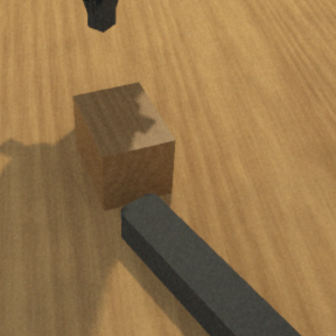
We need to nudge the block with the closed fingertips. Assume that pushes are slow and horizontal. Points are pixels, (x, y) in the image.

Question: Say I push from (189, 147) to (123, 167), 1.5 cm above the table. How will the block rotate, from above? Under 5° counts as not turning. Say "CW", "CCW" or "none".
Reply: CW

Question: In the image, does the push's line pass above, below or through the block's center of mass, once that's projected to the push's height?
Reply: Below it

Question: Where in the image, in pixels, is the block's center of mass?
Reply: (122, 144)

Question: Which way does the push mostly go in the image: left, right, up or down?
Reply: left
